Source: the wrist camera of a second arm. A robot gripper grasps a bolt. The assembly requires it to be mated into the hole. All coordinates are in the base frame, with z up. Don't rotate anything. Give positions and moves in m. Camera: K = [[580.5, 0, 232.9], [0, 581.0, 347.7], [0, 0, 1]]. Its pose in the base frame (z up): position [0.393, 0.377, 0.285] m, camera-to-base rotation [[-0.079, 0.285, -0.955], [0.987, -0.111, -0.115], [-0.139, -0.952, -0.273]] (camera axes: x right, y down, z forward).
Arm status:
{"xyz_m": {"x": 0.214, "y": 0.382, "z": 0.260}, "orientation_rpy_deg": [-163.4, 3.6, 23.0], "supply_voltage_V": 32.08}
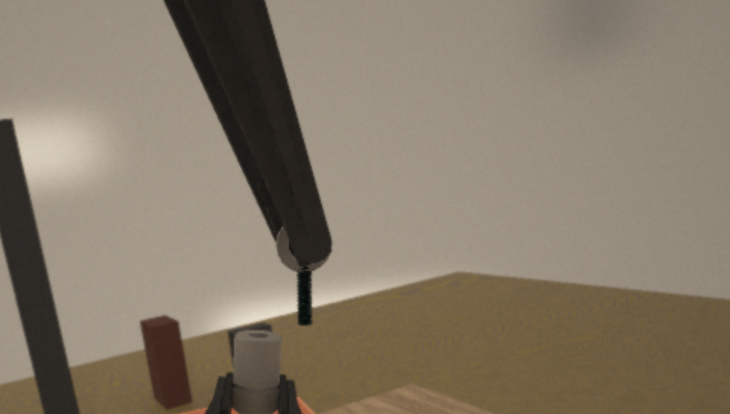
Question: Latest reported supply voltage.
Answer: 32.08 V
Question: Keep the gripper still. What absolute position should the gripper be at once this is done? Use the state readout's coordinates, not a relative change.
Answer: {"x": 0.214, "y": 0.382, "z": 0.260}
